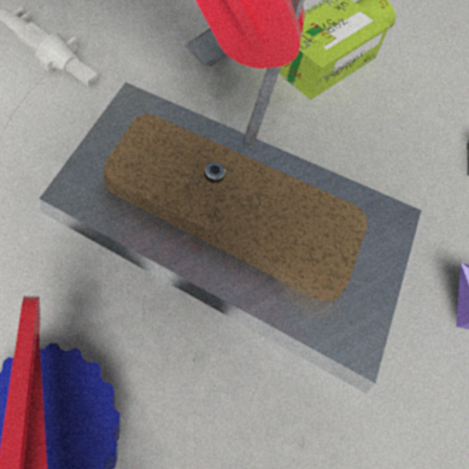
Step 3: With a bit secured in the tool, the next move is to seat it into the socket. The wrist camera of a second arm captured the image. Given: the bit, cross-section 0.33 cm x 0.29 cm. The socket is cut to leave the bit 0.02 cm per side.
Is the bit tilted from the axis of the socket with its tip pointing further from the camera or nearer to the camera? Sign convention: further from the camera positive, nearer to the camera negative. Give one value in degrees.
-2
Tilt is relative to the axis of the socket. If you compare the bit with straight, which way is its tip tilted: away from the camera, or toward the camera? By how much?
Toward the camera, 2 degrees
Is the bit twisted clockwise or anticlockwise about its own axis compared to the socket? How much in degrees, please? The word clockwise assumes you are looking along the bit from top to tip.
Hard to tell from this view: somewhere between 24° clockwise and 8° anticlockwise. I'd look again from closer, or from another side.
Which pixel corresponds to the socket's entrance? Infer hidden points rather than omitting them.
(215, 169)
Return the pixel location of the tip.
(247, 144)
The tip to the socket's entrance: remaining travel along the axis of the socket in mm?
16.6 mm
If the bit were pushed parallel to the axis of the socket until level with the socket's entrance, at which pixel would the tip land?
(239, 175)
